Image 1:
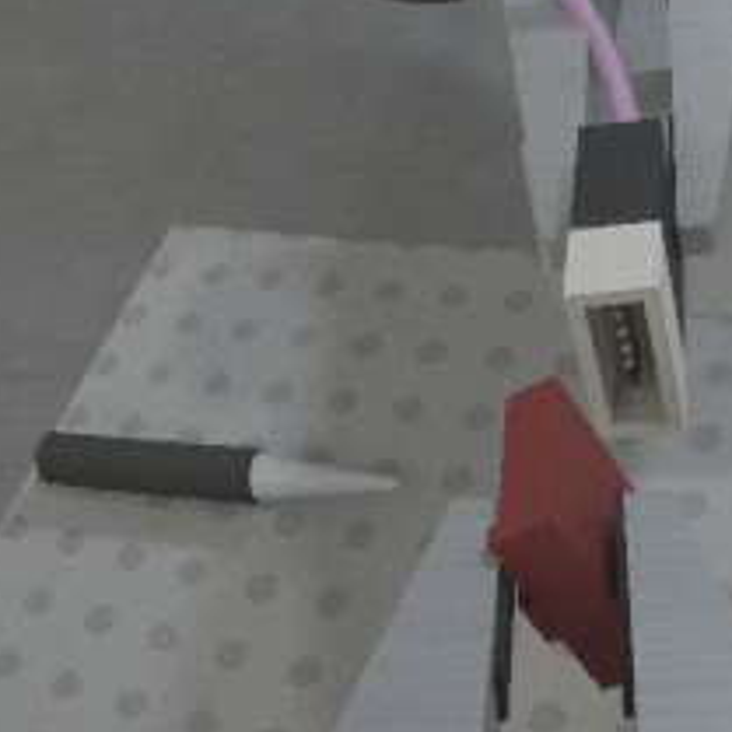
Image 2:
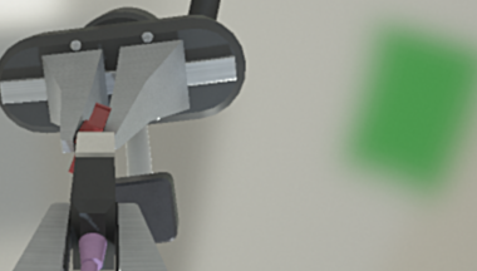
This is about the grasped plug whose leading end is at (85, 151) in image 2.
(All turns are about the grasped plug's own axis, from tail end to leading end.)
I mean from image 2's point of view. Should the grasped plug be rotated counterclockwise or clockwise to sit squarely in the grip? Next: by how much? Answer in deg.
counterclockwise, 26.8 degrees
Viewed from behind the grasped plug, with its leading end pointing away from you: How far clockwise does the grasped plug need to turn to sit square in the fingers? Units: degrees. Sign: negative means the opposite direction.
26.8
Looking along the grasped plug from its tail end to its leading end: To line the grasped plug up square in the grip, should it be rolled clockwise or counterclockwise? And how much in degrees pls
clockwise, 26.8 degrees
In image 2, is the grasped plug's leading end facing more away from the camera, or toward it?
toward
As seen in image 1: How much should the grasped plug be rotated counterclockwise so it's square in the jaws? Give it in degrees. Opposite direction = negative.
-26.8
